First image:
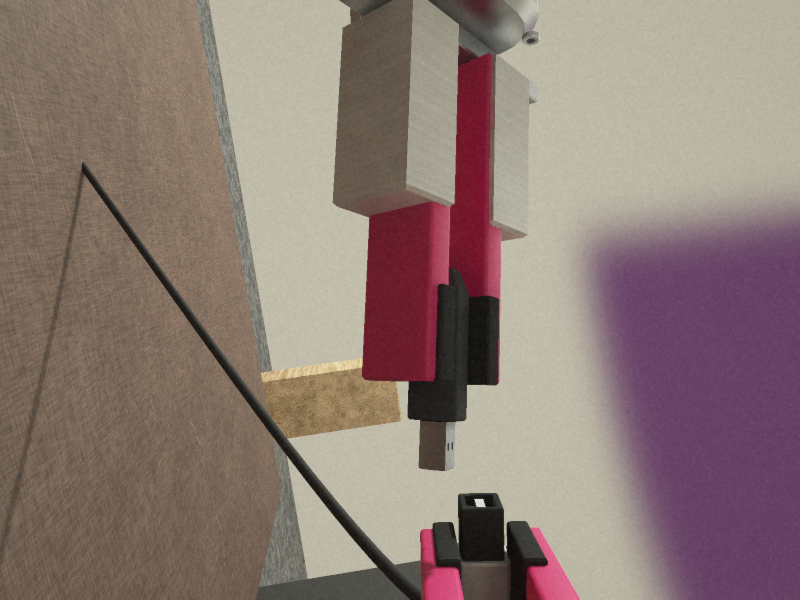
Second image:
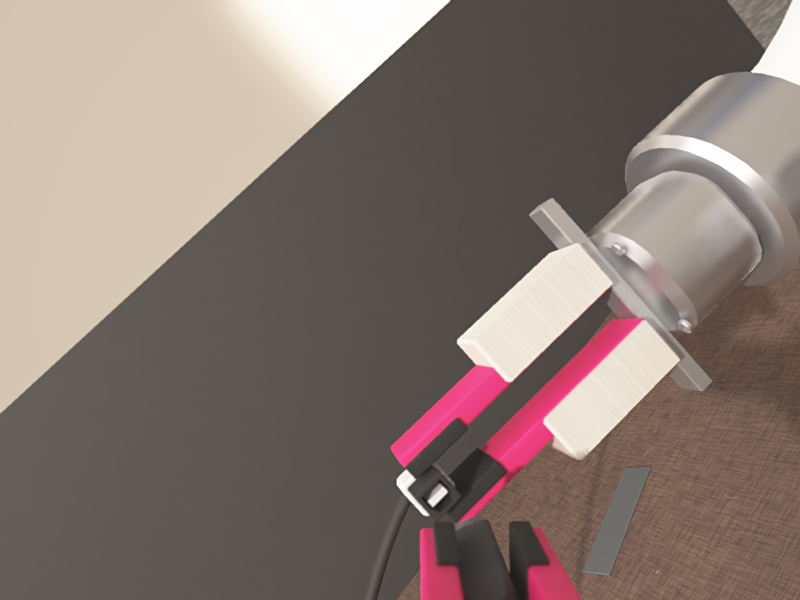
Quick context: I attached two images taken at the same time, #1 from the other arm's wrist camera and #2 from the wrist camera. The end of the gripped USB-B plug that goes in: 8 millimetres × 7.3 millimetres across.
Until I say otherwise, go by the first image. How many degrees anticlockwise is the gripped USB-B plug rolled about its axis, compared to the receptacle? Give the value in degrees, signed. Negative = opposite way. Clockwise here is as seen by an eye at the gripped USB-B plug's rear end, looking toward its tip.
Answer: -21
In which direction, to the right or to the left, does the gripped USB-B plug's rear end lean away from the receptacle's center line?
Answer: Right
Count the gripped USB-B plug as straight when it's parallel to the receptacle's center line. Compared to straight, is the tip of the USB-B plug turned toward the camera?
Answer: Yes
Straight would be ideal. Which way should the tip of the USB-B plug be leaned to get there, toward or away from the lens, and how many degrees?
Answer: Away from the lens, 12°
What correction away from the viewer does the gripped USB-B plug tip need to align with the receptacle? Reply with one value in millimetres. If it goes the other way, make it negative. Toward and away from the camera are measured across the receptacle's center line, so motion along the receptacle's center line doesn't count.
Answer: +2
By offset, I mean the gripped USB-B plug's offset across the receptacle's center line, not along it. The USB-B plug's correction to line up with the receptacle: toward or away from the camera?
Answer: Away
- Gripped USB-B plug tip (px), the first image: (435, 468)
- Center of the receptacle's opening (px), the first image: (480, 500)
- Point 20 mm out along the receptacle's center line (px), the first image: (479, 422)
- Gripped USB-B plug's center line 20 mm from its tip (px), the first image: (438, 388)
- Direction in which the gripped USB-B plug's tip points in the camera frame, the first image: [-0.04, 0.99, -0.15]
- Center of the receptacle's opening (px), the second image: (438, 497)
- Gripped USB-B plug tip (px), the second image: (472, 529)
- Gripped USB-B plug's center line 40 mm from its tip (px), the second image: (490, 597)
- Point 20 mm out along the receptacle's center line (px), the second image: (455, 513)
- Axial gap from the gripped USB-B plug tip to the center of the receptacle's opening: 9 mm
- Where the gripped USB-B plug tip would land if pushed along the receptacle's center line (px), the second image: (464, 521)
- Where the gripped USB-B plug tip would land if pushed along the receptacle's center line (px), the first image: (436, 502)
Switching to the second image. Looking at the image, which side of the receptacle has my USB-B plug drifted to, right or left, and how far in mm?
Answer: Right, 8 mm
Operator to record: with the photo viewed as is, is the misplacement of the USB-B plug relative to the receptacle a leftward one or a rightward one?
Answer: Rightward
